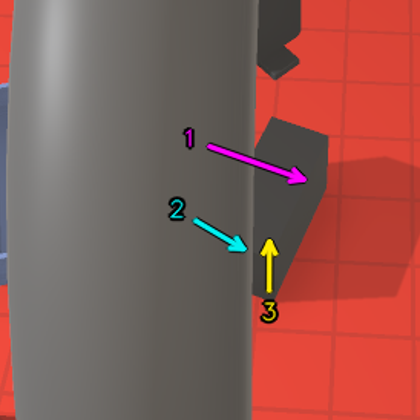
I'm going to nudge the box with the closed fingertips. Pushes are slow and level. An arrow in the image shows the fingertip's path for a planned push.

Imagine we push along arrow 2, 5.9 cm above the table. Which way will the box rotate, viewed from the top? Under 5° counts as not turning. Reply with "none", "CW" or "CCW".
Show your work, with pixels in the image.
The push goes from [195, 220] to [243, 249].
In the image, it goes mostly right.
The center of mass is at [272, 209]. Projected to the push's height, it's at [271, 194].
The push's line passes below the center of mass.
Pushing right, below the center of mass, turns it counterclockwise.
Answer: CCW
